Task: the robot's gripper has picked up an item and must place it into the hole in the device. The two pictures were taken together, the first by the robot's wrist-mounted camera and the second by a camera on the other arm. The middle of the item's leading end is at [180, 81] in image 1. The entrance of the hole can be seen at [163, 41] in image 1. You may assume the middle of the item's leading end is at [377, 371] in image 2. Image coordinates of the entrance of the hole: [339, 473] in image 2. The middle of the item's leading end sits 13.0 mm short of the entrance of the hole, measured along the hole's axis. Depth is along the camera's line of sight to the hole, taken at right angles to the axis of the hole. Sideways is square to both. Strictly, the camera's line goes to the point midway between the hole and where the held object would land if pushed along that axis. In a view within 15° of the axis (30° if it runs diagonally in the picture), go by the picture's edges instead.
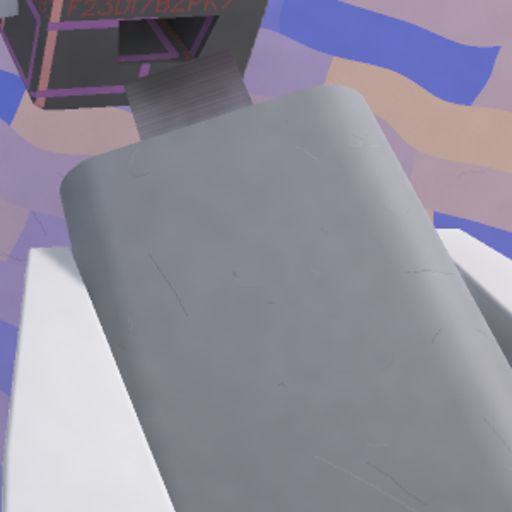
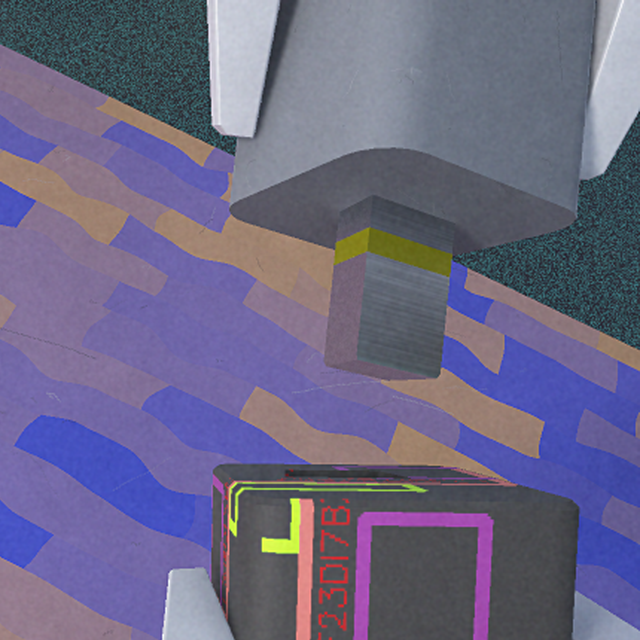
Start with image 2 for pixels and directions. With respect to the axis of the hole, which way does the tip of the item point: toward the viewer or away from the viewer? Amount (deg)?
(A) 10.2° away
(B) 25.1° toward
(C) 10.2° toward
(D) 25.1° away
C

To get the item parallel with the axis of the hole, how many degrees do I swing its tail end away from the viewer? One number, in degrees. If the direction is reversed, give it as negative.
-10.2

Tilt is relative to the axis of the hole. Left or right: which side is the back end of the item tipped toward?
Right

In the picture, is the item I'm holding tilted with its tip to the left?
Yes

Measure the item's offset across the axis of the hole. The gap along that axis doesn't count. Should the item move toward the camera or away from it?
away

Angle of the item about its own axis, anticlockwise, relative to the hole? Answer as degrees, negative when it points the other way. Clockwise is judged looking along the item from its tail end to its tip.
29.2

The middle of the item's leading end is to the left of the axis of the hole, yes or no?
No

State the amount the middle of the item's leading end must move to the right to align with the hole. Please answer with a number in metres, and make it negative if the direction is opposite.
-0.0040

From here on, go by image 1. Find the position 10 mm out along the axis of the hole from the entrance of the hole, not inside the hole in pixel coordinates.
[192, 81]

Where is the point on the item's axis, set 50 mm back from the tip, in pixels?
[315, 450]

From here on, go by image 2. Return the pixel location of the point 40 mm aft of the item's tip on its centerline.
[409, 58]

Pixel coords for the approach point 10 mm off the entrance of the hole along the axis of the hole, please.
[341, 395]

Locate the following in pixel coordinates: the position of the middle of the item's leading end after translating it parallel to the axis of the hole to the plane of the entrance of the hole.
[373, 476]

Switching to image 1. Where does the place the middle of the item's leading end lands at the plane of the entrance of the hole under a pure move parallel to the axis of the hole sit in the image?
[144, 27]
